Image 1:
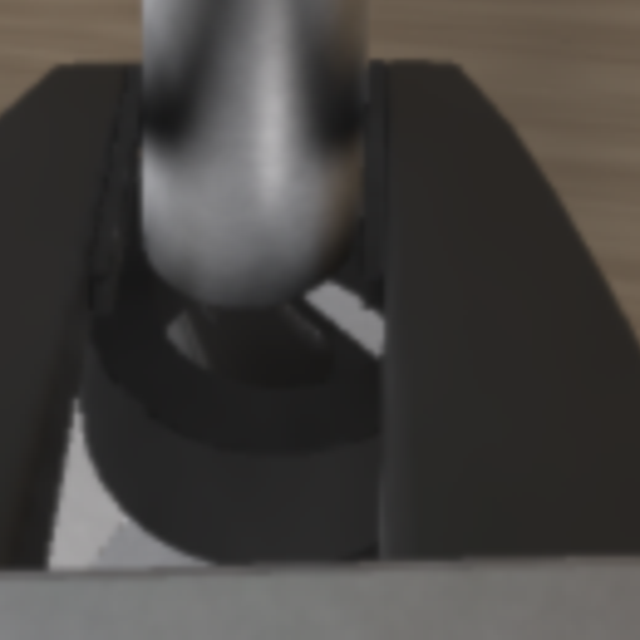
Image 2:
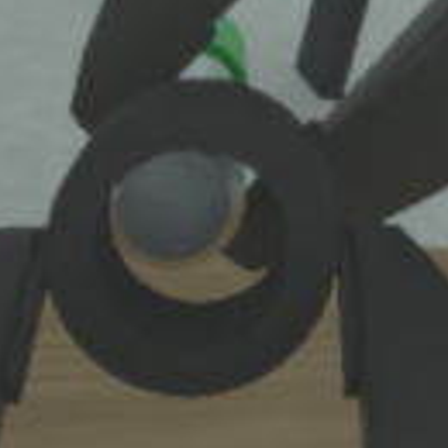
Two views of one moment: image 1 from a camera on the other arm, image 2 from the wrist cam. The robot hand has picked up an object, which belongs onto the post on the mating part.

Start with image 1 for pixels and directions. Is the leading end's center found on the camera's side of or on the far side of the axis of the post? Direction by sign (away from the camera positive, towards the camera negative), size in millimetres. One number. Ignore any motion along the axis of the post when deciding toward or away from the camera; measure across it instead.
-2.1
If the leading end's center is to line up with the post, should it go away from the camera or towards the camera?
away
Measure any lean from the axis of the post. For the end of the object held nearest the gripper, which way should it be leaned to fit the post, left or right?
right
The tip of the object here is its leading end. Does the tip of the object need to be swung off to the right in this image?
No.
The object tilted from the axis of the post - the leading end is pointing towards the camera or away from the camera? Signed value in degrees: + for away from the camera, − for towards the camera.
-3
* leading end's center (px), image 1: (286, 270)
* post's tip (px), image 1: (252, 241)
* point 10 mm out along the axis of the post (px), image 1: (250, 329)
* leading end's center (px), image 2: (200, 210)
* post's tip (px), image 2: (173, 203)
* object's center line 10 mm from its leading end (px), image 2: (194, 239)
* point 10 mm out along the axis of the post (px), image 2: (170, 229)
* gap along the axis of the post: 1.3 mm
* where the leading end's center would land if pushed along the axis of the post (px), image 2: (201, 207)
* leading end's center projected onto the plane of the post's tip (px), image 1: (286, 258)
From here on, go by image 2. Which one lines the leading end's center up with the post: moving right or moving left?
left
